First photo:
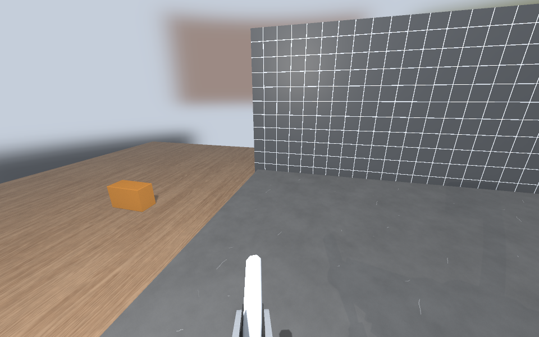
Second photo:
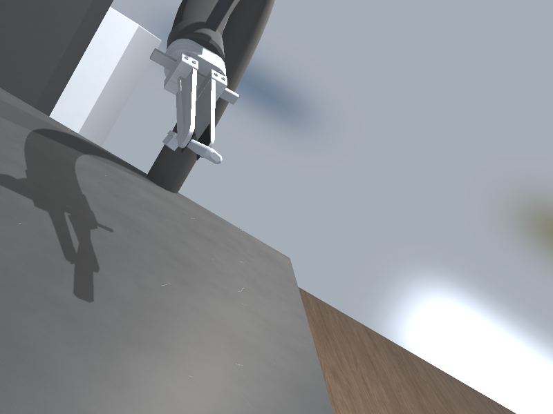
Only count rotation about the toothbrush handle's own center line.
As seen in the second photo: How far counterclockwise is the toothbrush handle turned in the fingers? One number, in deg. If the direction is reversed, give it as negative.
-14.5
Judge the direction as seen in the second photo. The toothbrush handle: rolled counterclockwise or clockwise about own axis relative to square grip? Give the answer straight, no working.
clockwise
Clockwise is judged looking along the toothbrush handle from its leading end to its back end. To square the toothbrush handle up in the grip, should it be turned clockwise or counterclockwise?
counterclockwise
